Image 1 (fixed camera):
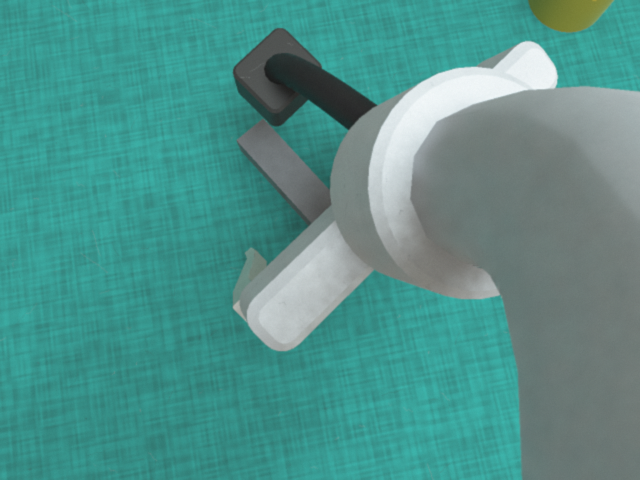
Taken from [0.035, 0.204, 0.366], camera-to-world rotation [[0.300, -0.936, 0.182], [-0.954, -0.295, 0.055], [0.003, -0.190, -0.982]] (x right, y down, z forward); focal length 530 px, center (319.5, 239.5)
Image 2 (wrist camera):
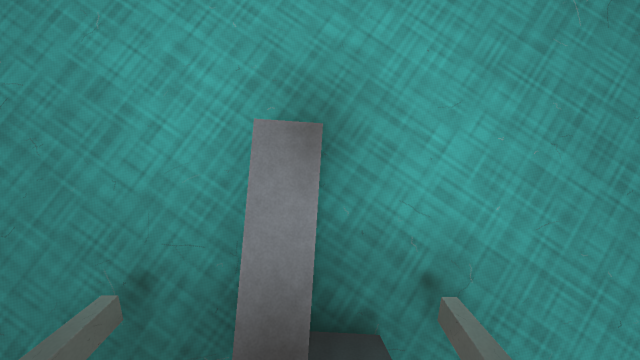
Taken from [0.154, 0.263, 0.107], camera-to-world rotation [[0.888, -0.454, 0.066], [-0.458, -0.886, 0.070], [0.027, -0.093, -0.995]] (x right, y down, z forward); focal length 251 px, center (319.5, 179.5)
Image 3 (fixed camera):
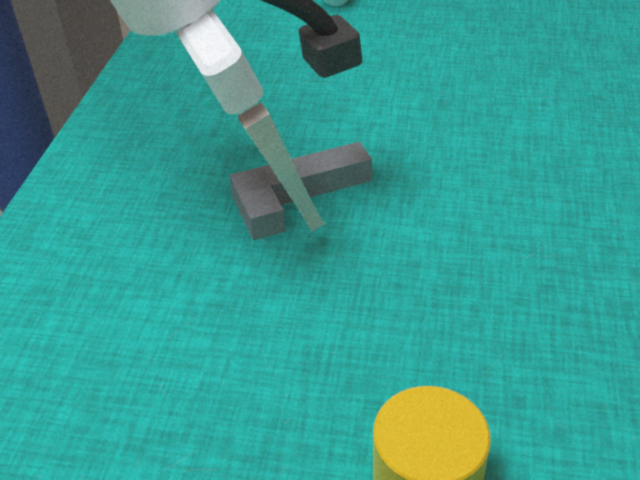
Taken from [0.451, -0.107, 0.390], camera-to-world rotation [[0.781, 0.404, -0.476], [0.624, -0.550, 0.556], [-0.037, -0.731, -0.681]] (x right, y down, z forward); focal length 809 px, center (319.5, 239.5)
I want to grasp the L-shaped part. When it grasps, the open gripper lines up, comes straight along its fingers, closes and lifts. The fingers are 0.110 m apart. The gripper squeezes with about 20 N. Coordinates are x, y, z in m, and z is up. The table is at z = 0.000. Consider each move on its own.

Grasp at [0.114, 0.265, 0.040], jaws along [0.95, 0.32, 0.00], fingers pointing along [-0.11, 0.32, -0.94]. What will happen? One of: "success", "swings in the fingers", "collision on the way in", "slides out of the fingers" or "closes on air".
closes on air

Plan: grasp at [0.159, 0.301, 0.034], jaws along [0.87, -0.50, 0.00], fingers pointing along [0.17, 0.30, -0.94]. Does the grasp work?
No.
